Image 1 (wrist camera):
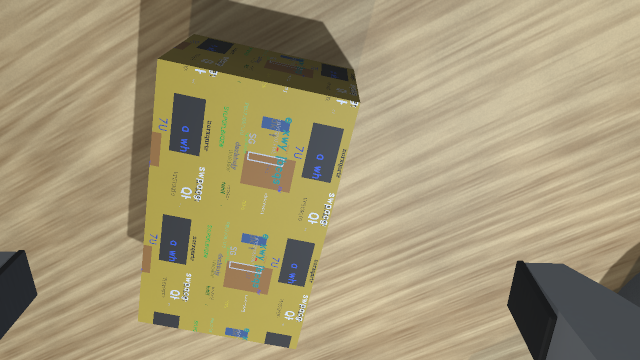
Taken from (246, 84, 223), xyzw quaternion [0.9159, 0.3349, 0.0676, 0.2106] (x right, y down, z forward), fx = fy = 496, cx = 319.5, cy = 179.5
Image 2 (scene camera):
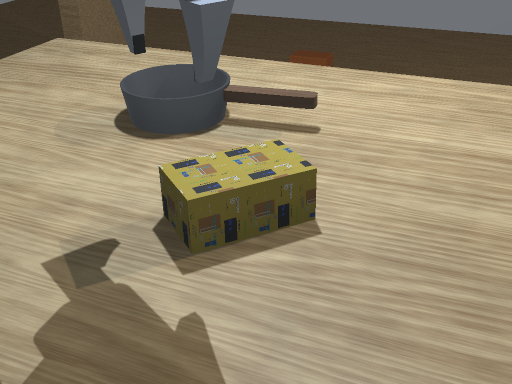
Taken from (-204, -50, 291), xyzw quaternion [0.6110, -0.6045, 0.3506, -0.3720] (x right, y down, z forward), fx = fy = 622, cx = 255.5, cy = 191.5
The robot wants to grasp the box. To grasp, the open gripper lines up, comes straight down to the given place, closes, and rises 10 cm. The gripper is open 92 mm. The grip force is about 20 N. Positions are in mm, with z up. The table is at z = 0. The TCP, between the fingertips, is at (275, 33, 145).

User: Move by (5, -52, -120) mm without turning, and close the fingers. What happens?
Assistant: It's held firmly, and lifts cleanly.

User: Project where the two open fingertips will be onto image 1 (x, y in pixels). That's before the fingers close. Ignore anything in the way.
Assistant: (136, 190) and (341, 194)

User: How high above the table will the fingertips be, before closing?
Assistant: 25 mm
